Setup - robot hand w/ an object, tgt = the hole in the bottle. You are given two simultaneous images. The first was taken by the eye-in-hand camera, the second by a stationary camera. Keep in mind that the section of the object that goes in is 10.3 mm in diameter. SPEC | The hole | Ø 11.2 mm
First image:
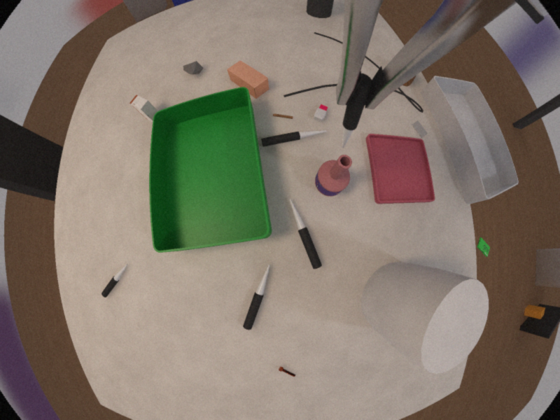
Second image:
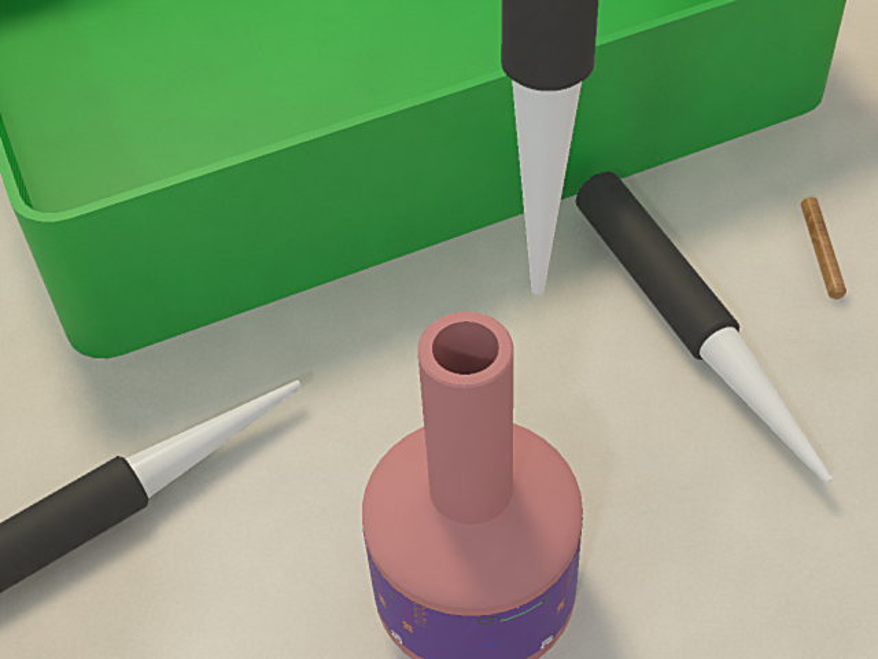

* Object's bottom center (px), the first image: x=343, y=147
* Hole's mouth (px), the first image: x=345, y=161
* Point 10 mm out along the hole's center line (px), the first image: x=347, y=157
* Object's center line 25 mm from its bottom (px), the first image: x=346, y=135
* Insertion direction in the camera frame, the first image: [0.02, 0.14, 0.99]
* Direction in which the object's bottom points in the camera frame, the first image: [0.13, 0.18, 0.97]
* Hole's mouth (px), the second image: x=465, y=347
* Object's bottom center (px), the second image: x=537, y=290
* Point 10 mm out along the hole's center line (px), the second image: x=463, y=309
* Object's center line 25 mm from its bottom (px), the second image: x=542, y=170
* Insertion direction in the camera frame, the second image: [0.04, 0.62, 0.78]
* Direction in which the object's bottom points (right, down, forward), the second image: [0.02, 0.71, 0.71]
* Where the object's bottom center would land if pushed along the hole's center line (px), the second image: x=537, y=316
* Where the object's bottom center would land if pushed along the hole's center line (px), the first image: x=341, y=149
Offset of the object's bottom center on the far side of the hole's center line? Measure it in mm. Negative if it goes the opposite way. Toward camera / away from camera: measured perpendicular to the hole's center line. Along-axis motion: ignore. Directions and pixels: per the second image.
+6.5
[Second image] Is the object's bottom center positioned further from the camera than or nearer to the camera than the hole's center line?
Further
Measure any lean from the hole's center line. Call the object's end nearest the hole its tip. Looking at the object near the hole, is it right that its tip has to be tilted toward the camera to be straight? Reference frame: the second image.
No
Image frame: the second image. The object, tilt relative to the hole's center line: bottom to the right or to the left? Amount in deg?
1° left
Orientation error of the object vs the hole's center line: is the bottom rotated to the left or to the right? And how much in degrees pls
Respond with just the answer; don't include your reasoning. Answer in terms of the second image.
1° left
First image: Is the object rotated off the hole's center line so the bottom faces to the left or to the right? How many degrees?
6° right
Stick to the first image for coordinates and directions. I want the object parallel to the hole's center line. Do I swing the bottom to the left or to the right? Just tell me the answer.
Left
